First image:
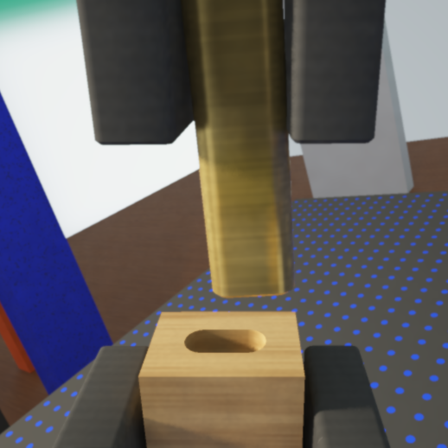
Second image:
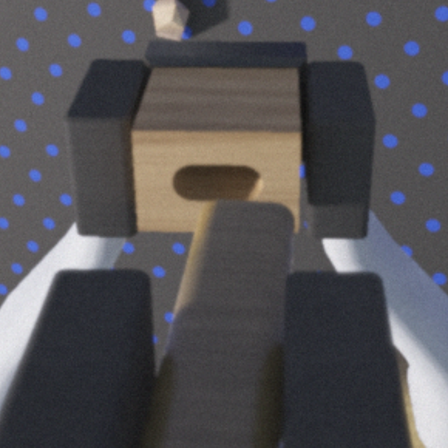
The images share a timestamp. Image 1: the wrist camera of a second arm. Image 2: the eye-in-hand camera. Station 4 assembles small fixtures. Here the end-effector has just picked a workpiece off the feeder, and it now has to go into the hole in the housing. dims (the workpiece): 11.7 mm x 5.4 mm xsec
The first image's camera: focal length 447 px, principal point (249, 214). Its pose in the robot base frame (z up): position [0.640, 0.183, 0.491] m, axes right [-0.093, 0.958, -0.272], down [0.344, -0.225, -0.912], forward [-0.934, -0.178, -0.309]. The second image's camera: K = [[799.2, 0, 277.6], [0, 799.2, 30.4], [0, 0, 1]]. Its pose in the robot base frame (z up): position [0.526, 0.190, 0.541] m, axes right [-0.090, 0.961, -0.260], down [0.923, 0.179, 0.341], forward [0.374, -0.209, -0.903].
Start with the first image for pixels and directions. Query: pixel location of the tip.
(253, 289)
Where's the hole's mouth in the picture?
(225, 340)
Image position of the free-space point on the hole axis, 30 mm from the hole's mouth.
(217, 136)
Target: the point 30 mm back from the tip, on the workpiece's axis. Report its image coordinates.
(236, 66)
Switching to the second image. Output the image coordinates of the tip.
(247, 216)
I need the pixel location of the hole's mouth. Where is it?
(217, 183)
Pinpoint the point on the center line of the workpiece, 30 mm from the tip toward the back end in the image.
(215, 414)
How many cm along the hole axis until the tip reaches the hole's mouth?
0.83 cm
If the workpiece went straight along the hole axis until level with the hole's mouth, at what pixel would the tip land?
(249, 179)
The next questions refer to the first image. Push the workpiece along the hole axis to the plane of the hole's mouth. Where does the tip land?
(254, 338)
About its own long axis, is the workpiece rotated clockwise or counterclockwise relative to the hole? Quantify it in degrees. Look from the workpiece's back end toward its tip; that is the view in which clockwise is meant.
0°
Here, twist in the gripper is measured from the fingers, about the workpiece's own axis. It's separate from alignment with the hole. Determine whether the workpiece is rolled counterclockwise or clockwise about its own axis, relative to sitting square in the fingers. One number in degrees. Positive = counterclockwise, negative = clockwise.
0
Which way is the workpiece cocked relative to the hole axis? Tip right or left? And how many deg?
Right, 3°
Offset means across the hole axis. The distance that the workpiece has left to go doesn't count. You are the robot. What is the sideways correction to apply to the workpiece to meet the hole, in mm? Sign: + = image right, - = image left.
-4.3 mm
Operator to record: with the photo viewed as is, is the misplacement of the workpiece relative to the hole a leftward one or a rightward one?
Rightward
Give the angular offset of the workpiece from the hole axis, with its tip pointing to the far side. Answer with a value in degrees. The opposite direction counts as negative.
-1
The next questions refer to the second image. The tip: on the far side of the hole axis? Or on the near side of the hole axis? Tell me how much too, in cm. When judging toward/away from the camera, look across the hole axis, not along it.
Near side, 0.09 cm
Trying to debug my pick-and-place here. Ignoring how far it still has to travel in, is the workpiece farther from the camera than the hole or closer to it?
Closer
